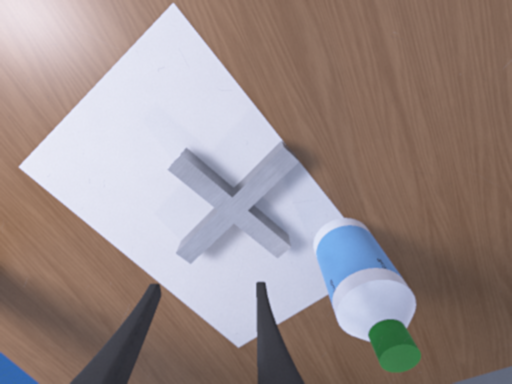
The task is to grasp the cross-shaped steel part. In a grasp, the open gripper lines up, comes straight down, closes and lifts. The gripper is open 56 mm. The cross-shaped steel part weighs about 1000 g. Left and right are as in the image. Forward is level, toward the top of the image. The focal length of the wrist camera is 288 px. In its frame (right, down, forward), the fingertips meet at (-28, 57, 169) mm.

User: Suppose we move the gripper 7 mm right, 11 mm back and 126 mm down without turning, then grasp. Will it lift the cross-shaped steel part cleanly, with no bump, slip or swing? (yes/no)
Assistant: yes

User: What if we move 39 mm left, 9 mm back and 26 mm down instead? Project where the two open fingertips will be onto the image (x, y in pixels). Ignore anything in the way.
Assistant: (116, 272) and (198, 271)

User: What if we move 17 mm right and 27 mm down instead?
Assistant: (197, 261) and (281, 259)

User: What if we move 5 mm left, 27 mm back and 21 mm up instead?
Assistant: (148, 353) and (248, 351)

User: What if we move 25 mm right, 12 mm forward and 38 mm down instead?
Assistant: (211, 236) and (291, 235)

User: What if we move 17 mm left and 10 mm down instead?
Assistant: (138, 278) and (228, 276)

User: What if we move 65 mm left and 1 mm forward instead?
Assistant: (49, 288) and (144, 286)

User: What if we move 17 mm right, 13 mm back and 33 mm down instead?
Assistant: (200, 270) and (279, 269)
